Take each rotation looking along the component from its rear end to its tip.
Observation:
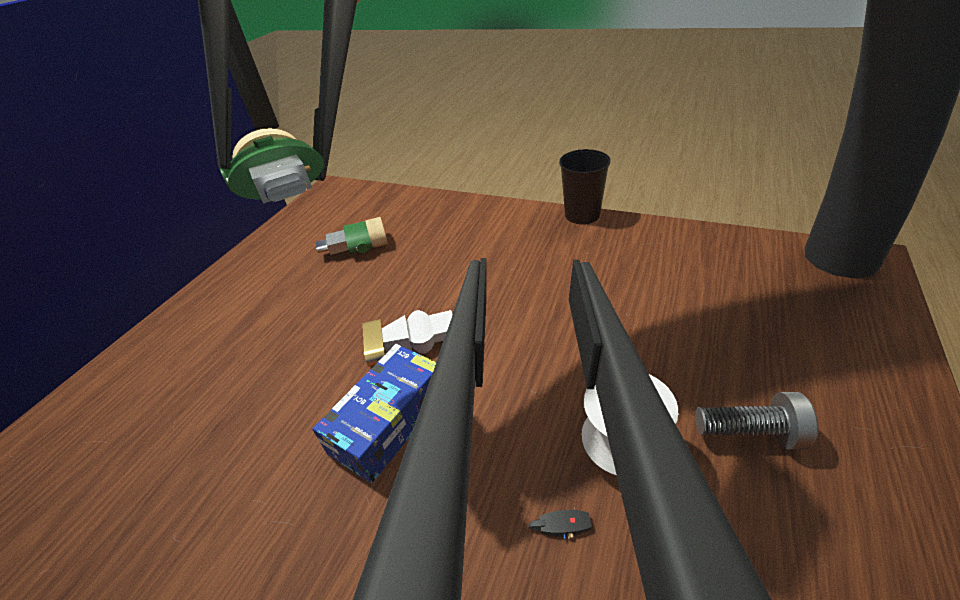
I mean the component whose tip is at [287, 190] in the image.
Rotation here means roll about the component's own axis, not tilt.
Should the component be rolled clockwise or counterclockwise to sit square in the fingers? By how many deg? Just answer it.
counterclockwise, 26°
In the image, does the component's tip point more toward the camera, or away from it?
toward
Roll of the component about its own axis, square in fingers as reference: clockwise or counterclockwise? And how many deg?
clockwise, 26°
